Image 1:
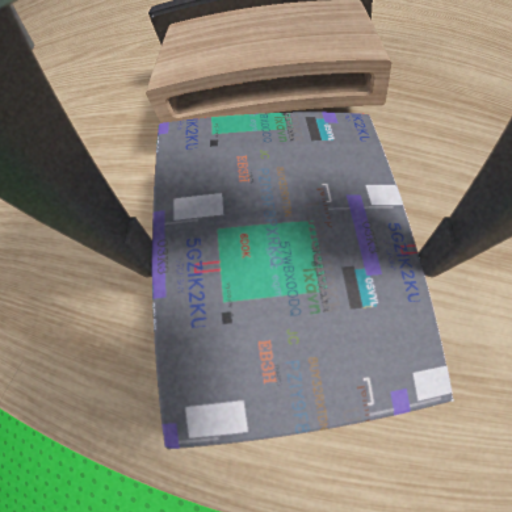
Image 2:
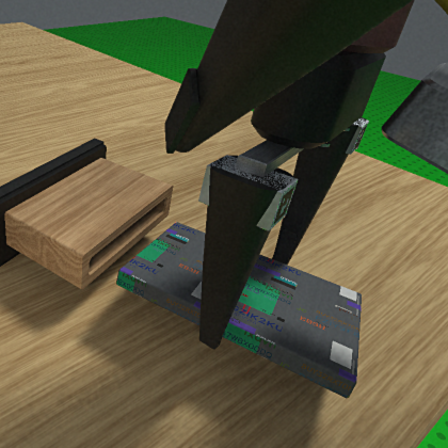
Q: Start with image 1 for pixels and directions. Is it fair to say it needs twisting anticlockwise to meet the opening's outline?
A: Yes
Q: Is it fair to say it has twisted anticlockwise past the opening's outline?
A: No
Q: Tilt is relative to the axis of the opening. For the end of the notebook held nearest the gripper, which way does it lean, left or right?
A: right
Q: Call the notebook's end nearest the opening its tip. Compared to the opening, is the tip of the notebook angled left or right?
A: Left.
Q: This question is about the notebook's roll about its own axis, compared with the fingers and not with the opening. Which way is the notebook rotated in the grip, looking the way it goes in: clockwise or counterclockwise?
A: clockwise
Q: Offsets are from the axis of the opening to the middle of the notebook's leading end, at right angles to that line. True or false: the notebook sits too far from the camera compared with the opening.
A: True
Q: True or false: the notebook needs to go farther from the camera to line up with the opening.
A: False
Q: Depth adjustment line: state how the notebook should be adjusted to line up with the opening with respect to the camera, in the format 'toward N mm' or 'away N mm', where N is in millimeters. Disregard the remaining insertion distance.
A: toward 4.8 mm
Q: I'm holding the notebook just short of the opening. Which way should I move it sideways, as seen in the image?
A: Right.
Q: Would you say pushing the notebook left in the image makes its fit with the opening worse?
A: Yes
